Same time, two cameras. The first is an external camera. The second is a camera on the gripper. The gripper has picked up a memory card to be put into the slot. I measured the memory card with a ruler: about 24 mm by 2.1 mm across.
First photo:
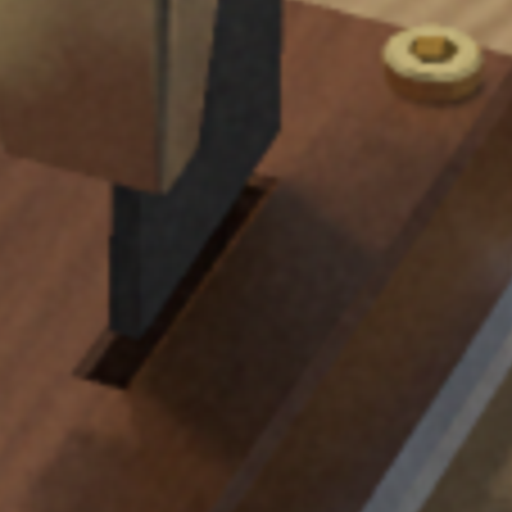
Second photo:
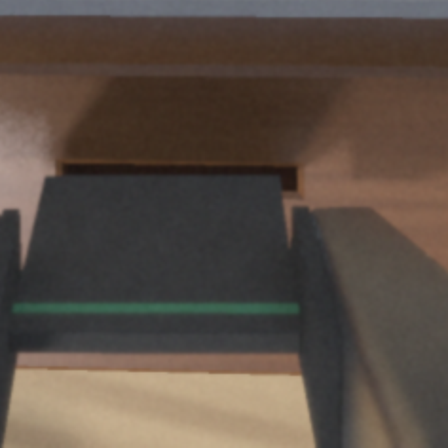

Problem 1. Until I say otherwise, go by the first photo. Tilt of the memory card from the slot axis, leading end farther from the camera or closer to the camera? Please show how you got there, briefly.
If it were straight, the memory card would be seen about 55° from end-on
It's seen about 53° from end-on
Its rear end leans 55 - 53 = 2° closer to the camera, so its leading end points farther from the camera
So: farther
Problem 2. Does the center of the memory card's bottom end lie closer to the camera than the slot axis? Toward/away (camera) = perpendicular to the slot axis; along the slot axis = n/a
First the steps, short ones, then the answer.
The first photo: leading end at (195, 233), slot at (177, 275)
The second photo: leading end at (162, 184), slot at (179, 179)
Let g be the gap along the axis, d the offset away from the first photo's camera, and s the offset to the right in the first photo
s ≈ 1.1 mm
In the first photo it looks 2.8 mm out along the axis: 0.81 g + 0.58 d = 2.8
In the second photo it looks -1.7 mm across the axis (right is positive): -0.89 d - 0.46 s = -1.7
Solving: g = 2.5 mm, d = 1.3 mm
So: no
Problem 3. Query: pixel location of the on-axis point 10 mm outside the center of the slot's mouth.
(182, 148)
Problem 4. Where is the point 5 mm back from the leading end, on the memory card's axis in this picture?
(197, 170)
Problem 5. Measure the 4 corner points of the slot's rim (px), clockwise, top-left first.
(228, 171), (268, 181), (124, 384), (82, 373)
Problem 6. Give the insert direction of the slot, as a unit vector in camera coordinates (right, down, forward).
[-0.05, 0.77, 0.63]
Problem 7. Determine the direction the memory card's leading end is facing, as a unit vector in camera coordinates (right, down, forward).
[-0.03, 0.75, 0.66]
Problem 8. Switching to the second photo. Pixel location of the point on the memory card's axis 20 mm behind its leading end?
(157, 274)
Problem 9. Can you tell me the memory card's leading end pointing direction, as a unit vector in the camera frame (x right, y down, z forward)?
[0.03, -0.21, 0.98]
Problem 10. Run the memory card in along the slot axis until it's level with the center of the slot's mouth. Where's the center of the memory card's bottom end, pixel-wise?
(163, 174)
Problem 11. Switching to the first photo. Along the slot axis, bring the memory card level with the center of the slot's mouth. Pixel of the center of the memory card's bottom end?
(194, 264)
